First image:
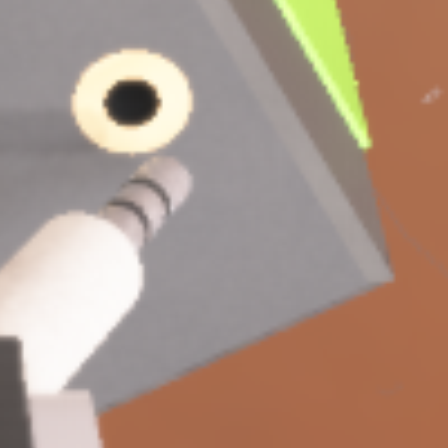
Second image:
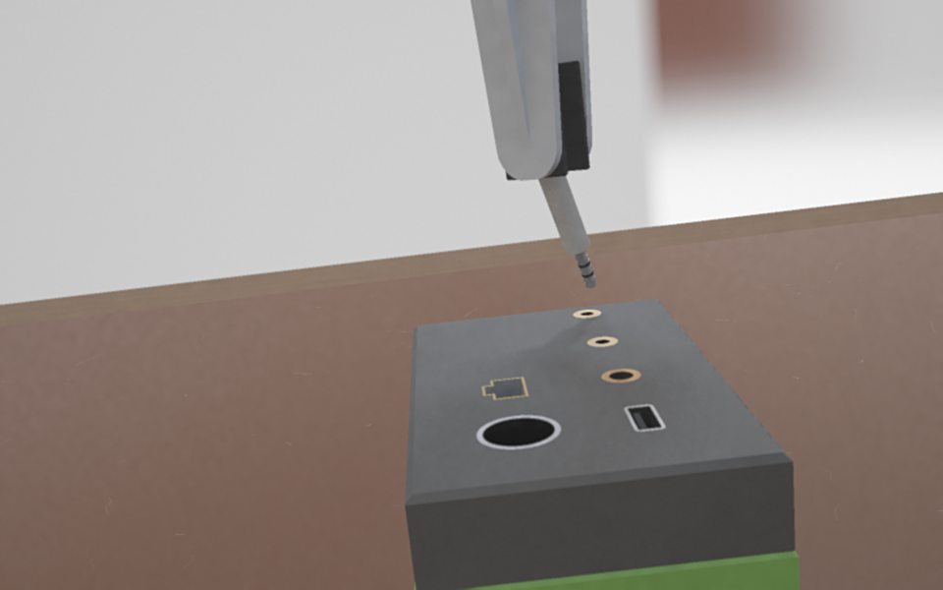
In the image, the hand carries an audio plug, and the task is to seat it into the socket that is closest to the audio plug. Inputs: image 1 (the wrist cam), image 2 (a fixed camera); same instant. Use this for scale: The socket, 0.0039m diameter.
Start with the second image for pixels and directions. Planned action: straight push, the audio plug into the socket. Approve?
No. Swing the audio plug's back end 13° right and 21° away from the camera, pivoting on its tip. Move the audio plug 2.0 mm left and 1.4 mm towards the camera. Then guide it straight in.
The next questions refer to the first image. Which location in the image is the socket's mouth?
[131, 102]
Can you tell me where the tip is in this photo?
[168, 177]
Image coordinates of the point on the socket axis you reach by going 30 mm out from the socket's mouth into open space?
[151, 352]
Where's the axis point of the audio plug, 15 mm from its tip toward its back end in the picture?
[79, 274]
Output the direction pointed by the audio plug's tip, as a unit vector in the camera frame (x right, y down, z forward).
[0.46, -0.42, 0.78]
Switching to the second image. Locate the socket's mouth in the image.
[587, 313]
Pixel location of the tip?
[592, 285]
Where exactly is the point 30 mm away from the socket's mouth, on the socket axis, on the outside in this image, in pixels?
[579, 210]
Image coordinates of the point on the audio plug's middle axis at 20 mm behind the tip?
[571, 229]
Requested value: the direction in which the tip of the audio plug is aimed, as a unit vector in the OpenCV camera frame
[0.35, 0.77, 0.54]
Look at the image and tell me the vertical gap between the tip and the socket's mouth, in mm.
7.8
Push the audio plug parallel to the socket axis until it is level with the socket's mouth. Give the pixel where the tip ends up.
[594, 311]
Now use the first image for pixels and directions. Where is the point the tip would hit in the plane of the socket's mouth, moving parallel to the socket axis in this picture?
[162, 119]
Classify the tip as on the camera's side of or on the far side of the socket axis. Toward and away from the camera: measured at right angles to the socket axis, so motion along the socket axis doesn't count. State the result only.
Far side
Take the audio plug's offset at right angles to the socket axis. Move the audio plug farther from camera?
No
